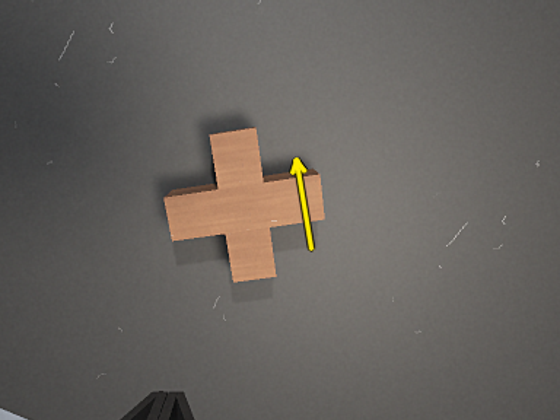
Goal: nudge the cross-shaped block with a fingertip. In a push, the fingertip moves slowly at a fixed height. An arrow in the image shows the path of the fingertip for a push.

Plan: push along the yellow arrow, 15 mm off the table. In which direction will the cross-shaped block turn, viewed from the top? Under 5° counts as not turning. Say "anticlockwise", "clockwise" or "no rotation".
anticlockwise
